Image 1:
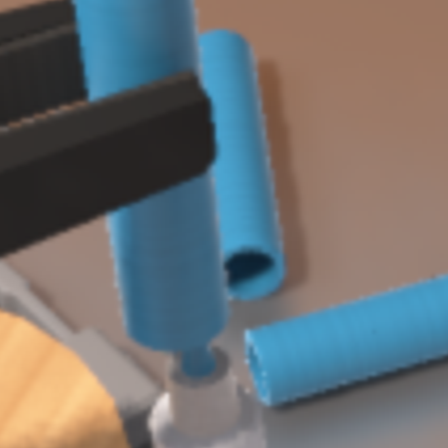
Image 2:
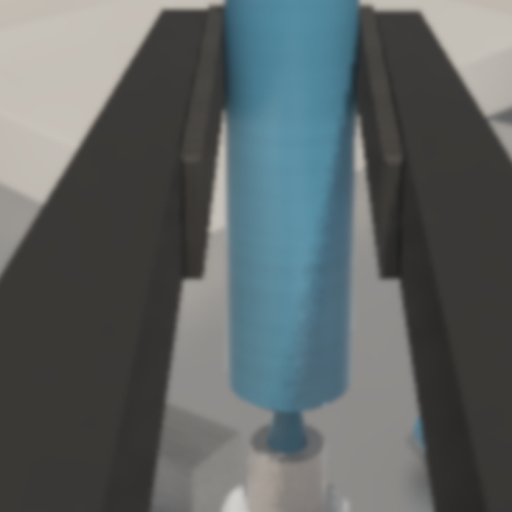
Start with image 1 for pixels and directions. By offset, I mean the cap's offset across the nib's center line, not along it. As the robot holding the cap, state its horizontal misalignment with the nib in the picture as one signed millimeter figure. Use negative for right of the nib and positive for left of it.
+1.5 mm
